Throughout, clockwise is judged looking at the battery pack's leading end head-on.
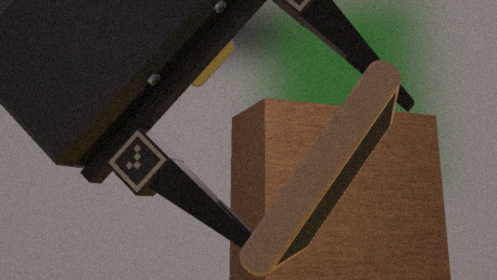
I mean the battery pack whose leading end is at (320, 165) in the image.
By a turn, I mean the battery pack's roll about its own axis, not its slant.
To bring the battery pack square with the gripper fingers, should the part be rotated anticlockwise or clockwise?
clockwise
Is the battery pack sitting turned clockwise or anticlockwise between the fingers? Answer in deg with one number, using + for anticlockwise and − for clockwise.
7
